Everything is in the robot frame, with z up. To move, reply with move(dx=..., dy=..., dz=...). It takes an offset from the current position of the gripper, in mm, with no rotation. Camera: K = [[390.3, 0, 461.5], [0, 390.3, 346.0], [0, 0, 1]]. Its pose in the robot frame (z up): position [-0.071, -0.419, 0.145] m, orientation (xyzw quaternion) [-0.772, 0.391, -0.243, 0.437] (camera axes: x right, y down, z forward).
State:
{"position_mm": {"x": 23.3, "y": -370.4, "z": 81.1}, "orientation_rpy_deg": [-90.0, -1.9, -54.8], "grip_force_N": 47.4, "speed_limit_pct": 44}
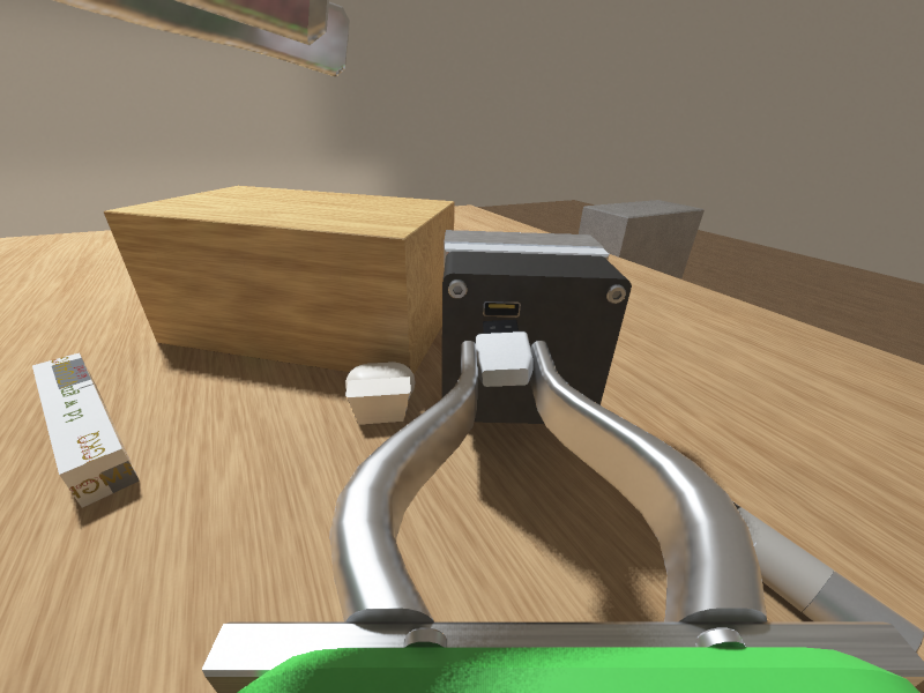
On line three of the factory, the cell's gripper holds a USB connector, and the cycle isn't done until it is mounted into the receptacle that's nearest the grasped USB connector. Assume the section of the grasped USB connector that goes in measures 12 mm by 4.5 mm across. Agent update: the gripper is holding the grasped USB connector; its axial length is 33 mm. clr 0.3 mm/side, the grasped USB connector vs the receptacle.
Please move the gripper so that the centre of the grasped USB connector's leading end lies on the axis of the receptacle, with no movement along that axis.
move(dx=0.5, dy=-0.8, dz=3.4)
